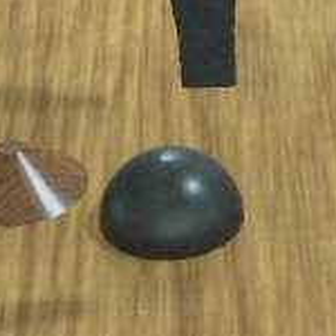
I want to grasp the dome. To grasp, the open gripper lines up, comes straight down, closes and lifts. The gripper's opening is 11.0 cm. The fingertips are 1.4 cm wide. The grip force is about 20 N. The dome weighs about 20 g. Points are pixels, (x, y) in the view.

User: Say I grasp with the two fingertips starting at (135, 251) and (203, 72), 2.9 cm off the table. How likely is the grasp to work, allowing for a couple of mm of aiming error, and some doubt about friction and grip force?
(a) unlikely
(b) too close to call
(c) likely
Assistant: a
